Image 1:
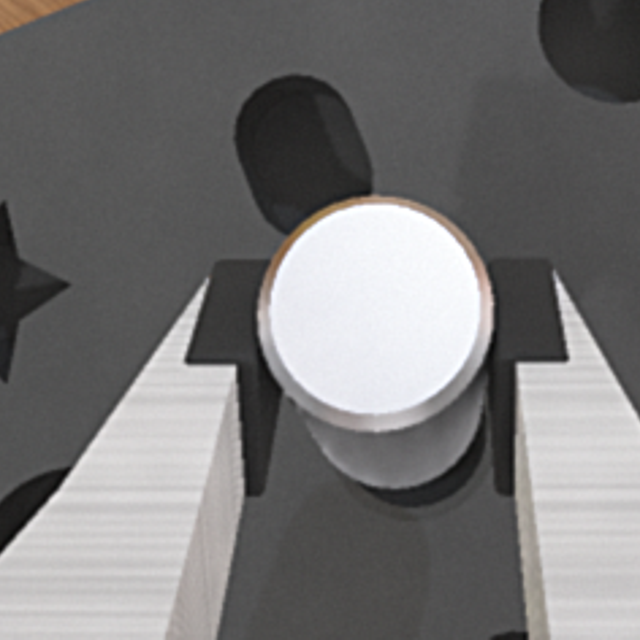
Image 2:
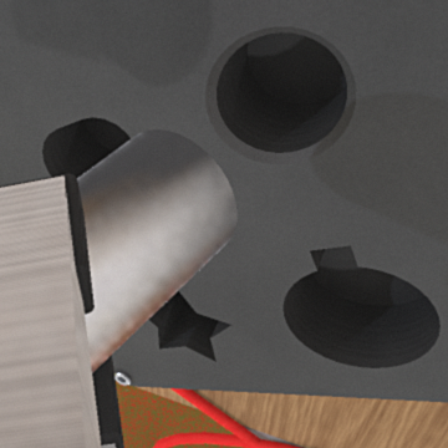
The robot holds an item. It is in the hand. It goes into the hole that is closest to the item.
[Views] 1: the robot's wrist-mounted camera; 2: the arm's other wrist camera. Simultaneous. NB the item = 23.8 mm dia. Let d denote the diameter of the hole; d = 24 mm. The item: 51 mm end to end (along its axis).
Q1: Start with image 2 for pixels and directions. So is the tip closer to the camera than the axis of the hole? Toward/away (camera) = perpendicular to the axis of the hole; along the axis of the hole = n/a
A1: no
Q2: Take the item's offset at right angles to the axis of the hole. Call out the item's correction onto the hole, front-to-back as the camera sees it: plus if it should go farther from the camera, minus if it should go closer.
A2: -5.2 mm
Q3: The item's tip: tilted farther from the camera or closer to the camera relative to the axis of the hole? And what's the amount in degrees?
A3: closer, 8 degrees
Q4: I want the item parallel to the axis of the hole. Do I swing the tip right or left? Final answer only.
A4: left
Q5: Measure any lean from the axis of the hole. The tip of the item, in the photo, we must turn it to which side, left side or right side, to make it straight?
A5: left
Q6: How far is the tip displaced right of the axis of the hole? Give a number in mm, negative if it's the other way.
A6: -6.2
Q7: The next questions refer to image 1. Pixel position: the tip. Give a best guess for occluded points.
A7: (394, 396)
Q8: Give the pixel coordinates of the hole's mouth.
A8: (412, 429)
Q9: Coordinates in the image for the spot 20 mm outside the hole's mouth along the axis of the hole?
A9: (409, 447)
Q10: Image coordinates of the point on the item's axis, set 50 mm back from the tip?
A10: (374, 306)
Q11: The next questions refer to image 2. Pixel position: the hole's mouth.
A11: (275, 101)
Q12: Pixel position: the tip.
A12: (179, 191)
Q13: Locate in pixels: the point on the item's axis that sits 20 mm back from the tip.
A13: (101, 257)
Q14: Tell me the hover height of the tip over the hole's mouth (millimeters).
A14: 29.7 mm
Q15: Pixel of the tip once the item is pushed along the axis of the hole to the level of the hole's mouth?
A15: (233, 107)
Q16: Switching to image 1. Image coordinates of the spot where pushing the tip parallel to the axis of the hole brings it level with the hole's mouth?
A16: (400, 377)
